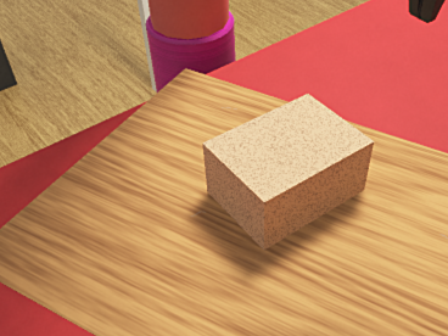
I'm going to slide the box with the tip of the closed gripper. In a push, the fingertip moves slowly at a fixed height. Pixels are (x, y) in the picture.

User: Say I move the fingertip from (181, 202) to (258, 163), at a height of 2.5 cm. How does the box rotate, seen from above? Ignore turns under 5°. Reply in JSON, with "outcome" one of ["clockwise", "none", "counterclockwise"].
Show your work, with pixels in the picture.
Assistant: In the picture, it goes mostly right.
The center of mass is at (287, 167).
The push's line passes above the center of mass.
Pushing right, above the center of mass, turns it clockwise.
Answer: {"outcome": "clockwise"}
